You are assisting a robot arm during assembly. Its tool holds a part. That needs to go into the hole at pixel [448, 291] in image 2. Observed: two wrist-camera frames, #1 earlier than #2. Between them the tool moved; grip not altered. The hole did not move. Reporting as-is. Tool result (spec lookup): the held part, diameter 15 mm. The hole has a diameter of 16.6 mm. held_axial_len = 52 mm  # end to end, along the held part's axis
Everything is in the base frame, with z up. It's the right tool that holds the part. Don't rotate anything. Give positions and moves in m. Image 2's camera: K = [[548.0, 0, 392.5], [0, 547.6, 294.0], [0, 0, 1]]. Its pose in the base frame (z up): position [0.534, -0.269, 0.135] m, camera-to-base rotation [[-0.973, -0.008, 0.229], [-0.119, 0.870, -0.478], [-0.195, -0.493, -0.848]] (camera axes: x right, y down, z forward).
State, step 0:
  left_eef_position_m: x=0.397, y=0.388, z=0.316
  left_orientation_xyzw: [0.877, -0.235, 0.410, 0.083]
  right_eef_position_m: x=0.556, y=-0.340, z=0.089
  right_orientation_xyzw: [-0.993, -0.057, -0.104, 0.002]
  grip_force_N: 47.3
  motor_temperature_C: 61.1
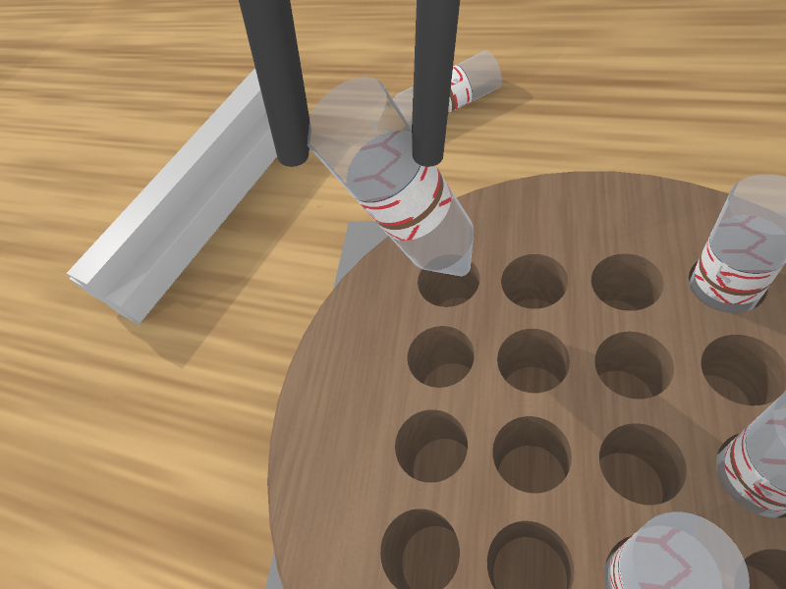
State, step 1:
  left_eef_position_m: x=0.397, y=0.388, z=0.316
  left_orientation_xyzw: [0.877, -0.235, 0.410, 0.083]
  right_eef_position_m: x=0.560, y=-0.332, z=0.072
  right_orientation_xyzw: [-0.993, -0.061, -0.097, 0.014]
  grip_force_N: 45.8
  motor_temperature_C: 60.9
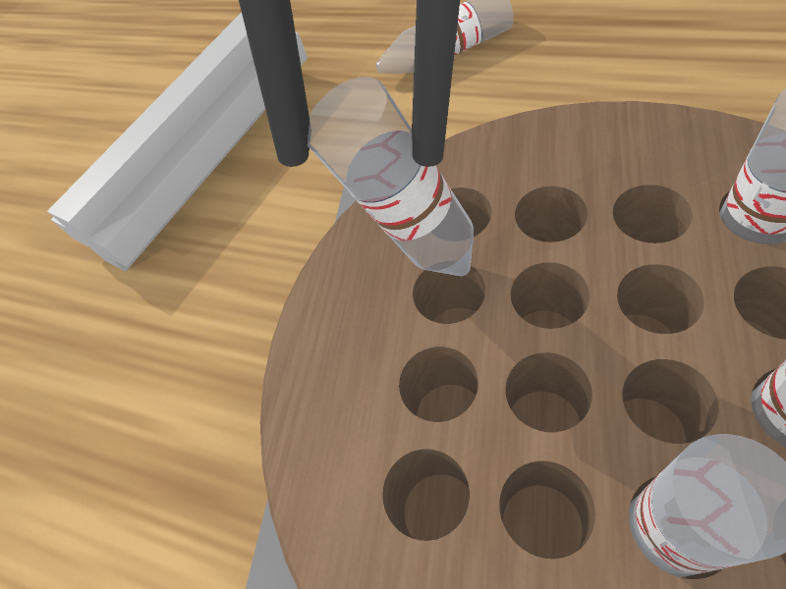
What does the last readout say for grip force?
45.8 N
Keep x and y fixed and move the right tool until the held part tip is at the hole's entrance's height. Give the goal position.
x=0.560, y=-0.332, z=0.071
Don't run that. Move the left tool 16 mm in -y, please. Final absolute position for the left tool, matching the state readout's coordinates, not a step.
x=0.397, y=0.372, z=0.316
